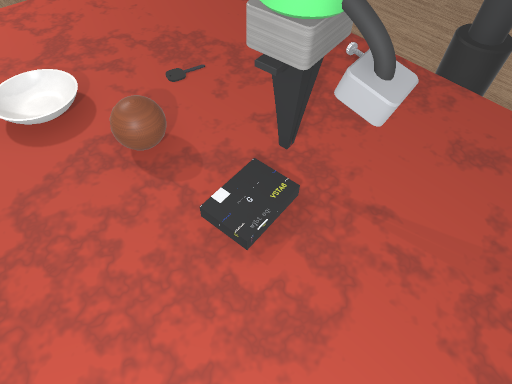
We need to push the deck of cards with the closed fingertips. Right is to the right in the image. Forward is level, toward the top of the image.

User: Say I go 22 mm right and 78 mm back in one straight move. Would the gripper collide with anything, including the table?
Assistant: No.
